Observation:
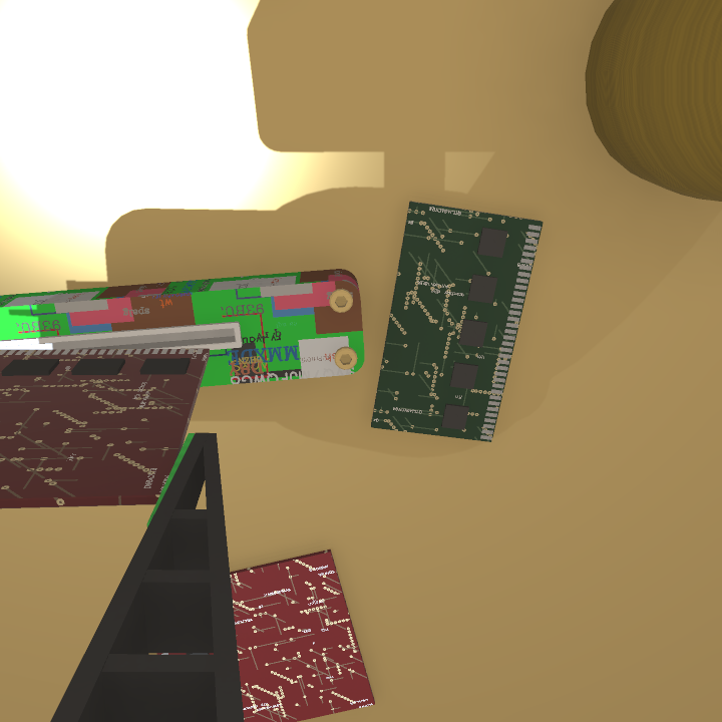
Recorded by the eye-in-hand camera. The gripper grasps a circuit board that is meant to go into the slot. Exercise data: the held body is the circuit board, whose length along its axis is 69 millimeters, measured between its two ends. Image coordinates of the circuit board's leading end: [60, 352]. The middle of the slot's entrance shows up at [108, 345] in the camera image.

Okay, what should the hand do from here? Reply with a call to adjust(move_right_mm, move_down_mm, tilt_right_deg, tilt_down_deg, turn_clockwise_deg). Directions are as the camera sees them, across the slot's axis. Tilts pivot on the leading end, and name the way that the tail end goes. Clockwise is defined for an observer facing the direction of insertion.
adjust(0.5, 9.9, -3, 0, -6)
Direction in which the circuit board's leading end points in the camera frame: [-0.10, -0.33, 0.94]
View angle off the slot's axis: 24°
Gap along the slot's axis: 35 mm
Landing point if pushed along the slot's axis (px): [102, 311]
